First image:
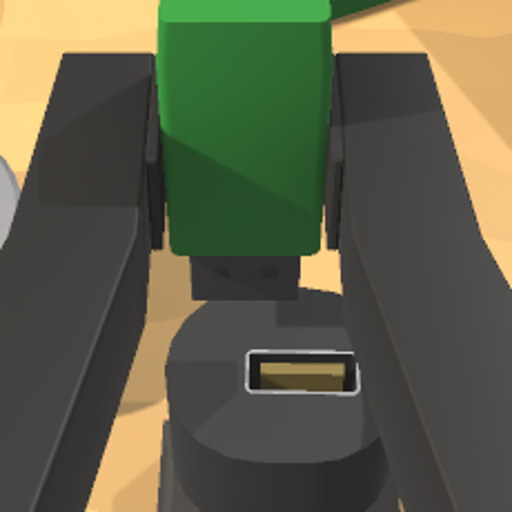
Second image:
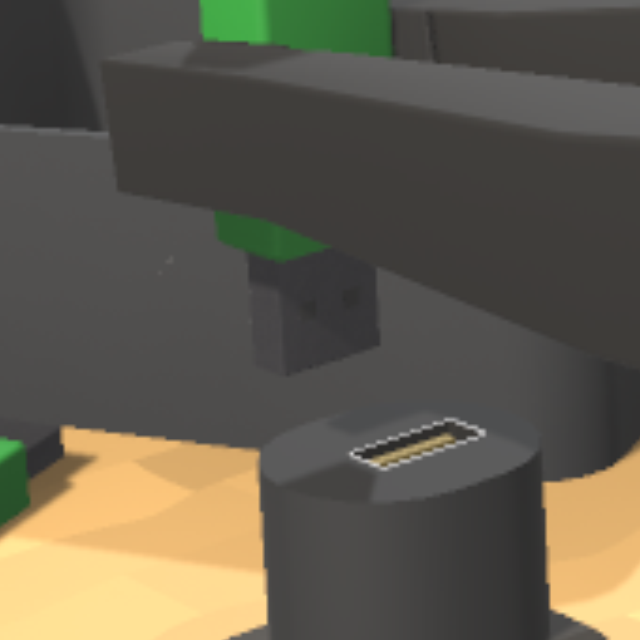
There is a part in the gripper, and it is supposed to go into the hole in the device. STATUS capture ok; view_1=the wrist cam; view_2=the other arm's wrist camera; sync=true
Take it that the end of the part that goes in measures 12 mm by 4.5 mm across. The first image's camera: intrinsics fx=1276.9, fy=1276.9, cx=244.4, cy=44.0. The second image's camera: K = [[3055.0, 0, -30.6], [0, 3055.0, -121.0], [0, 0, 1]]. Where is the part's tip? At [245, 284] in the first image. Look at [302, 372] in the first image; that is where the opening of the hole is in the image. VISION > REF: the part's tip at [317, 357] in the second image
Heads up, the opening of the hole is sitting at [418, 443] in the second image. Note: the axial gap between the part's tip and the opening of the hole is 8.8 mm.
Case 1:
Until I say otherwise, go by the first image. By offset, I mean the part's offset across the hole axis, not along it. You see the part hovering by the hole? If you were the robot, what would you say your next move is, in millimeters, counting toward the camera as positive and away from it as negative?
+5.7 mm

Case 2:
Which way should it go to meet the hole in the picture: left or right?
Right

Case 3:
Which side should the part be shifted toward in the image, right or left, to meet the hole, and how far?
Right, 6.8 mm
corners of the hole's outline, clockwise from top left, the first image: [249, 352], [355, 354], [357, 392], [248, 390]
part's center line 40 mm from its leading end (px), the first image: [244, 36]
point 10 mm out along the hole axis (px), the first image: [305, 325]
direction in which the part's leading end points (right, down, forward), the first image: [0.00, 0.70, 0.72]
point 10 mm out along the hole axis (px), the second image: [412, 342]
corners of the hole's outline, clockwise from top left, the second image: [350, 453], [450, 420], [484, 433], [384, 467]
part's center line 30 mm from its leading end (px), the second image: [298, 47]
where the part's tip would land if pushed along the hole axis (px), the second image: [323, 445]
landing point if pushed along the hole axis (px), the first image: [245, 326]

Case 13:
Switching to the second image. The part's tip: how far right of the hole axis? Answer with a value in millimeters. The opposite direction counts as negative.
-8.9

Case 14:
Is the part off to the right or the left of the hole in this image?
The left
